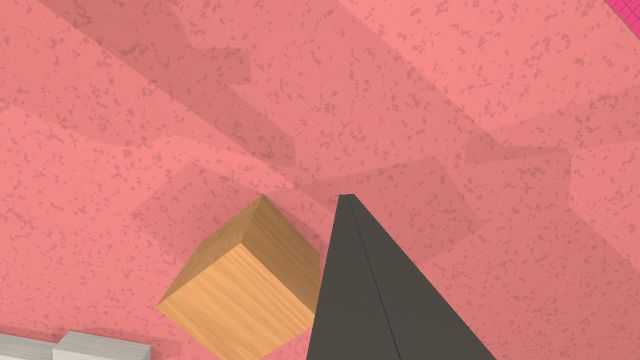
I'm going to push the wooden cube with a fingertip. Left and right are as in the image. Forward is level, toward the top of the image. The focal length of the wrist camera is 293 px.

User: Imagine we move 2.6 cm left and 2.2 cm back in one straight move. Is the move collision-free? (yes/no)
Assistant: no

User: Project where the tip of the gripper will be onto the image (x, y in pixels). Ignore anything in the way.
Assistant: [282, 256]

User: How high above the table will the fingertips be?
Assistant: 3.4 cm
